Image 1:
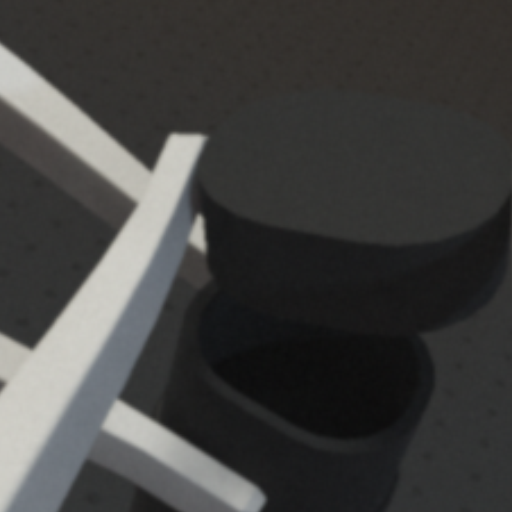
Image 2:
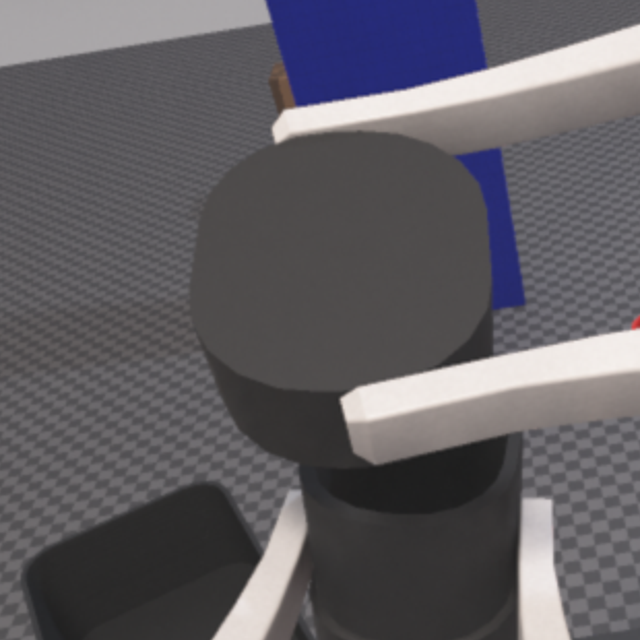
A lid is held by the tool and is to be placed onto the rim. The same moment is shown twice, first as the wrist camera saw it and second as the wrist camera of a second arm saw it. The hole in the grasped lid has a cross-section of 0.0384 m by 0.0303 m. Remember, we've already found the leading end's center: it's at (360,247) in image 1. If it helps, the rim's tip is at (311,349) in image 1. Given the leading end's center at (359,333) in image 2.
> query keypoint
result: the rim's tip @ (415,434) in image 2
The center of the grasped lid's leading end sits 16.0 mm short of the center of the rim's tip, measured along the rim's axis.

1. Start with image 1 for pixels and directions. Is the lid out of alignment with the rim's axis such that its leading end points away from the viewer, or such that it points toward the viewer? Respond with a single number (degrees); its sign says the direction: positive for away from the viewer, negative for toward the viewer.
-4

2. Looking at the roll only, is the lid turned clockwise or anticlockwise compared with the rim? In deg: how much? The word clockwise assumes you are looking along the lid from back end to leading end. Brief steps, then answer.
Across its leading end, its midline runs from (220,221) to (505,275)
Matched to the rim, that would run from (232,207) to (497,291)
So it's rolled about 10° anticlockwise
=> 10° anticlockwise

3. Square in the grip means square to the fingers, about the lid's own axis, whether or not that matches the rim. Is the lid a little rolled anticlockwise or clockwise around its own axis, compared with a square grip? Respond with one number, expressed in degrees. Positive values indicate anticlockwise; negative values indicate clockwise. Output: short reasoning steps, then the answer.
Across its leading end, its midline runs from (220,221) to (505,275)
Square in the fingers, that would run from (209,241) to (508,254)
So it's rolled about 13° clockwise
=> -13

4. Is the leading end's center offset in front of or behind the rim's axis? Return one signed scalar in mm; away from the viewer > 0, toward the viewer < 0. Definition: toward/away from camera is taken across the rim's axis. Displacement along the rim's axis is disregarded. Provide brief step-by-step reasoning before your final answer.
Image 1: leading end at (360,247), rim at (311,349)
Image 2: leading end at (359,333), rim at (415,434)
Let g be the gap along the axis, d the offset away from image 1's camera, and s the offset to the right in image 1
s ≈ 1.6 mm
In image 1 it looks 15.3 mm out along the axis: 0.66 g + 0.75 d - 0.01 s = 15.3
In image 2 it looks -6.4 mm across the axis (right is positive): -1.0 d - 0.06 s = -6.4
Solving: g = 16.0 mm, d = 6.3 mm
=> +6.3

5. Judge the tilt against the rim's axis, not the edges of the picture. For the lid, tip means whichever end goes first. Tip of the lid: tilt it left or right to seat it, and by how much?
Left by 16°

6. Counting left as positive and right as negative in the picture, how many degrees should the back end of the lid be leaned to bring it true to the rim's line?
-16°

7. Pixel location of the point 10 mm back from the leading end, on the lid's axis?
(359,189)

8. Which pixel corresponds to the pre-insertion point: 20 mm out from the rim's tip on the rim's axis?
(345,254)

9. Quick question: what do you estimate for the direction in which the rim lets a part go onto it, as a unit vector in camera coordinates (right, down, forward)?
[-0.33, 0.74, 0.58]

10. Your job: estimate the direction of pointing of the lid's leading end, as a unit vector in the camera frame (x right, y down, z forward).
[-0.07, 0.84, 0.54]

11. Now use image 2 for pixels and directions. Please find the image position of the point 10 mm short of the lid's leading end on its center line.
(349,278)

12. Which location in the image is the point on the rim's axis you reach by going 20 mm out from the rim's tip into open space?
(408,309)

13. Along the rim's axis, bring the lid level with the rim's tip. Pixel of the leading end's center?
(368,431)

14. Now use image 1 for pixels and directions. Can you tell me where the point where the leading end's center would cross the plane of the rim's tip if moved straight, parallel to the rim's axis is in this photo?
(333,321)
